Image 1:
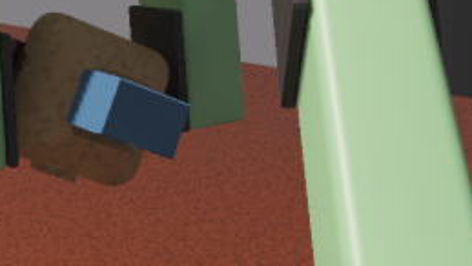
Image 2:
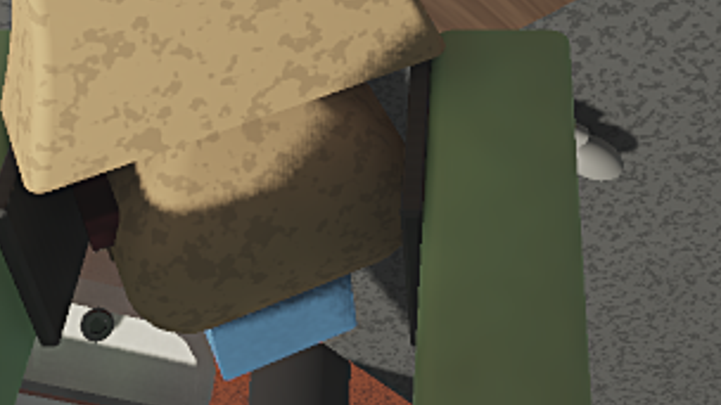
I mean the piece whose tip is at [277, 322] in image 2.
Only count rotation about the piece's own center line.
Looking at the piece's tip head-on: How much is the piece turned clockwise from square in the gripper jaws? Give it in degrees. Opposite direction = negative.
27
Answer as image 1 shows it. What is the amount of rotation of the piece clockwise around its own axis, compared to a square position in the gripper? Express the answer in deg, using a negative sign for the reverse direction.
27
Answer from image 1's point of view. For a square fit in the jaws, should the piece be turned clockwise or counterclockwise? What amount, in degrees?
Counterclockwise, 27°
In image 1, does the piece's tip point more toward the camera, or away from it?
Toward
